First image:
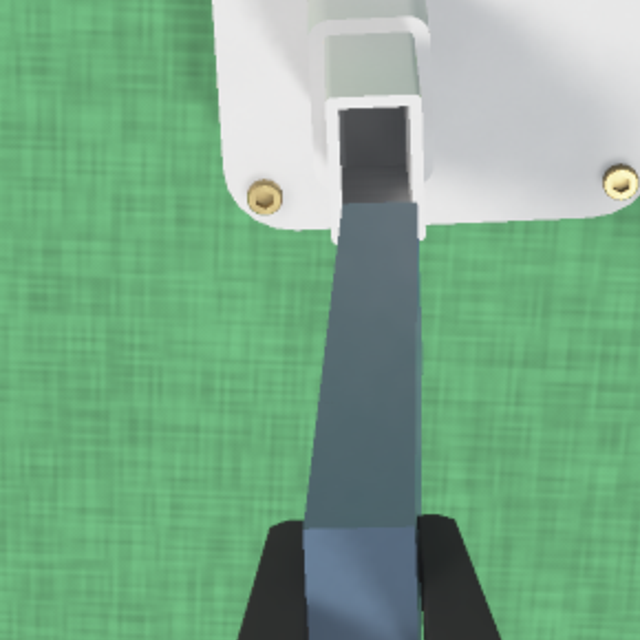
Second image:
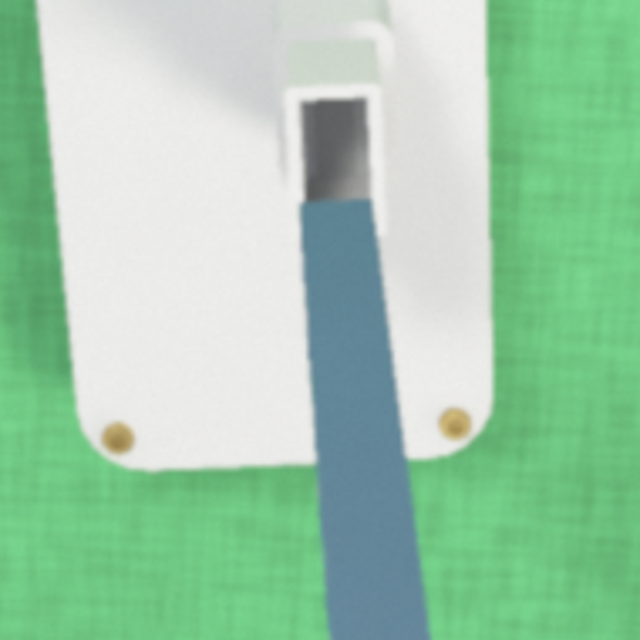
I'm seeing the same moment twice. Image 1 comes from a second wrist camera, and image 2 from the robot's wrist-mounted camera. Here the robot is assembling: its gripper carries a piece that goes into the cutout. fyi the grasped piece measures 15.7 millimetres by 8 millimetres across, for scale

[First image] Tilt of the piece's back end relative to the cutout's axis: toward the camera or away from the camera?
toward
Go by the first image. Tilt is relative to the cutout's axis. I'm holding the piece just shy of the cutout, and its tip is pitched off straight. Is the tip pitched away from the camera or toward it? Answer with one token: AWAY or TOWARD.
AWAY
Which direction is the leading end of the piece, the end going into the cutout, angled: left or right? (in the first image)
right
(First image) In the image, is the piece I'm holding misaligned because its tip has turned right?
Yes
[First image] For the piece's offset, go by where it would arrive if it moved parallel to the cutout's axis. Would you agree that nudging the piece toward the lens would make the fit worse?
Yes
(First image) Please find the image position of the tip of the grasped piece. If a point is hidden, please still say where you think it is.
[382, 273]
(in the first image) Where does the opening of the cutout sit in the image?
[376, 170]
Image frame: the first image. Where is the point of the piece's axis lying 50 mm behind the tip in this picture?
[373, 435]
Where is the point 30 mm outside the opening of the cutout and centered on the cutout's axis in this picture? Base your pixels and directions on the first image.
[383, 282]
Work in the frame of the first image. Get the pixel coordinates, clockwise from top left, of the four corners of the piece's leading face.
[342, 203], [417, 201], [422, 342], [347, 344]
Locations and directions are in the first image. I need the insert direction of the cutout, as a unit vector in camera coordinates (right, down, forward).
[0.00, -0.42, 0.91]
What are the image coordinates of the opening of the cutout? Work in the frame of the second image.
[336, 163]
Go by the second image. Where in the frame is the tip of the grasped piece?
[338, 264]
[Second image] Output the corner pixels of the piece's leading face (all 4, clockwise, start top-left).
[297, 202], [373, 198], [377, 324], [305, 329]
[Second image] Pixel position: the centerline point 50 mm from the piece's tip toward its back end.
[366, 541]
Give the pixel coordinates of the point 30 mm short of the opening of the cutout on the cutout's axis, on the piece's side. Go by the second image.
[336, 249]
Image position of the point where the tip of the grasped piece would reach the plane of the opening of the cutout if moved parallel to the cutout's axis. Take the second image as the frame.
[337, 174]
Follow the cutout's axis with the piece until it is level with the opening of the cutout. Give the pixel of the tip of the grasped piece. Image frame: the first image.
[374, 159]
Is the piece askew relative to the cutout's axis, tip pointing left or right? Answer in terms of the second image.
left
